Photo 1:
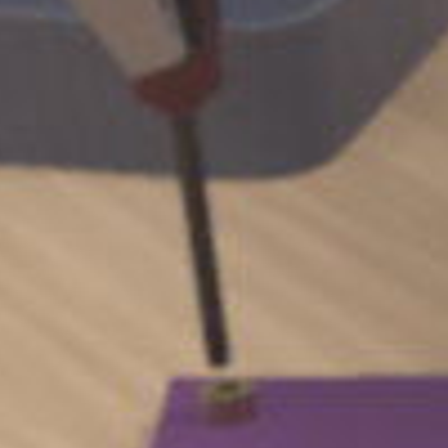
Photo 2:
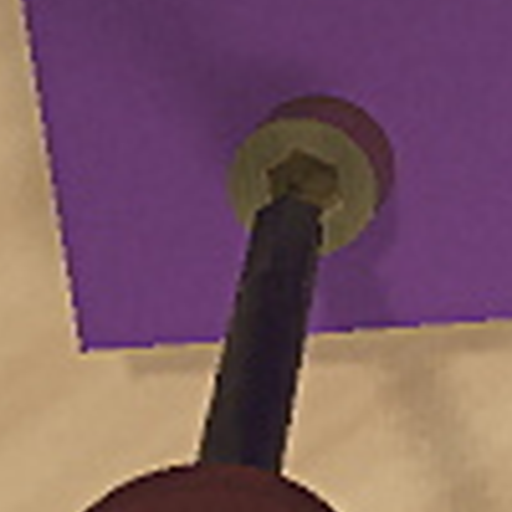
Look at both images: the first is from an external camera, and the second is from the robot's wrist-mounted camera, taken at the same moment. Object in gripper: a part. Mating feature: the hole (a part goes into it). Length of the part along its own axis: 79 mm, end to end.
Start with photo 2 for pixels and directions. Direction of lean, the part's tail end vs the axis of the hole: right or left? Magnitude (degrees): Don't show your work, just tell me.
9 degrees right
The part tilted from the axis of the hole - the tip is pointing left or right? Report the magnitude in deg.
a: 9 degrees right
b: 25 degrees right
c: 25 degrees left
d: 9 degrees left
d
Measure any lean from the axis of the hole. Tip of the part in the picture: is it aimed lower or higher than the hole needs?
higher
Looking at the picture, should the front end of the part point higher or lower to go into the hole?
lower
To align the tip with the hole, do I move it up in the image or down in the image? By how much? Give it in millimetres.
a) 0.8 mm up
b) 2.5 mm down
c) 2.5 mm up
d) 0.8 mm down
a
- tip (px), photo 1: (219, 364)
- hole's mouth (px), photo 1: (227, 387)
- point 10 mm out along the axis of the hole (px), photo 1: (222, 310)
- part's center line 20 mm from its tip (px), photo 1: (198, 221)
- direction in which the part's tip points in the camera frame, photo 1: [0.09, 0.80, 0.60]
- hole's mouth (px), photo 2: (302, 188)
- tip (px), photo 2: (289, 223)
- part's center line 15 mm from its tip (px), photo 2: (263, 349)
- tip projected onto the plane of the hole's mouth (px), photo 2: (305, 203)
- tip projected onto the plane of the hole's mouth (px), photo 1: (220, 387)
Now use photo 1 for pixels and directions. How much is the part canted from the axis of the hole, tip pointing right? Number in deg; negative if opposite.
+4
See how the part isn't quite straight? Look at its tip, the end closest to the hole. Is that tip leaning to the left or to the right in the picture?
Right
